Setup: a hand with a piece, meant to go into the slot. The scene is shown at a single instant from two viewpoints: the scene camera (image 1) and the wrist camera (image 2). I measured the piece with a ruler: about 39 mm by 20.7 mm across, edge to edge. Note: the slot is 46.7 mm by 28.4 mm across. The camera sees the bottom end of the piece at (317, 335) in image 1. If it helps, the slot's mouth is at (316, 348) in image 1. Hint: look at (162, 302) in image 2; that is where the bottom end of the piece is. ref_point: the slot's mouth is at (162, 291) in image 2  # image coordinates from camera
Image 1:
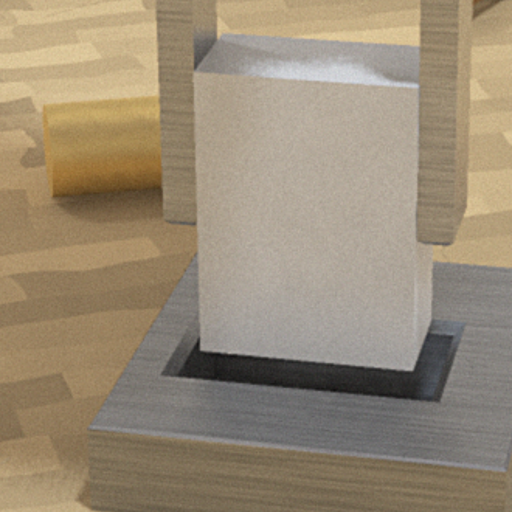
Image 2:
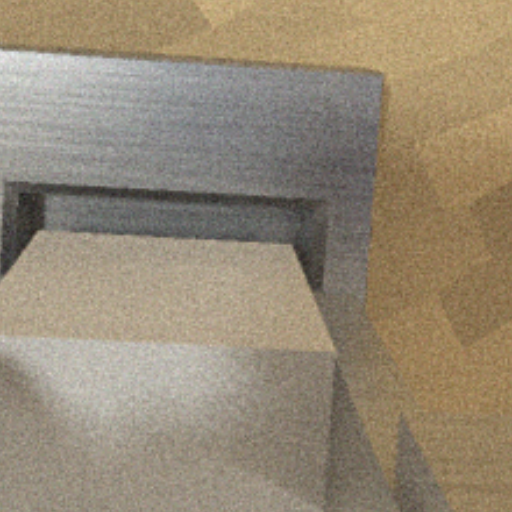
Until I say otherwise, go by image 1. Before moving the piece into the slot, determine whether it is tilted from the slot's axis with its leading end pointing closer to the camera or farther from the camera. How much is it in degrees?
0°
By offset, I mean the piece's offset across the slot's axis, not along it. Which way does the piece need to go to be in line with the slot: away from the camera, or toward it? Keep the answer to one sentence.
It needs to go toward the camera.
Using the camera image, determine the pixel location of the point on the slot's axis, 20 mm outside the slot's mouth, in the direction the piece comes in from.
(316, 249)
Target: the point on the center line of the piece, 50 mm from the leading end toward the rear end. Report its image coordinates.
(317, 79)
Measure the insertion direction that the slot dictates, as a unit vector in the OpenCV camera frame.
[0.01, 0.91, 0.42]
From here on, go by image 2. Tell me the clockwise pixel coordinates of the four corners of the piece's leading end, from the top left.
(39, 230), (291, 244), (281, 372), (31, 361)
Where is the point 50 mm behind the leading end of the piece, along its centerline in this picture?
(147, 424)
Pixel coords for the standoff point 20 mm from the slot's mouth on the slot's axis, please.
(158, 329)
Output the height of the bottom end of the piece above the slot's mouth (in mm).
2 mm
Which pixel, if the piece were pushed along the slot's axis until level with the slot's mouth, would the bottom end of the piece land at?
(162, 299)
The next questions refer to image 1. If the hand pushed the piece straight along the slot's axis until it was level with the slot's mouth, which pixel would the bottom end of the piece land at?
(317, 345)
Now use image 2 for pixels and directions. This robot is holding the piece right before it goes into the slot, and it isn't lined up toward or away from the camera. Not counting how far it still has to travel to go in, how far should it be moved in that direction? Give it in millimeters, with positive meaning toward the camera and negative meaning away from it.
+1 mm
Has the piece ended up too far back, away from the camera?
Yes
